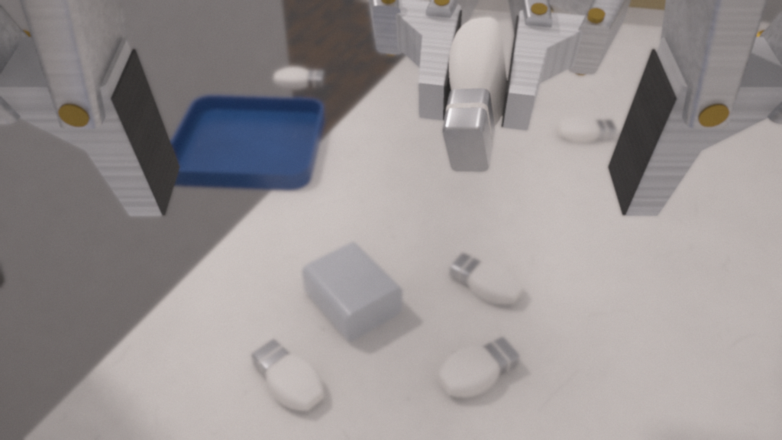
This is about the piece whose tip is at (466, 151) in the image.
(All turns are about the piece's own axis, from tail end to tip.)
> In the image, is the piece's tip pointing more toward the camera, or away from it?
Toward
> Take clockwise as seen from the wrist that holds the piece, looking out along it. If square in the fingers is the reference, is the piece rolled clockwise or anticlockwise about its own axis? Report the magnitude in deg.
11° clockwise
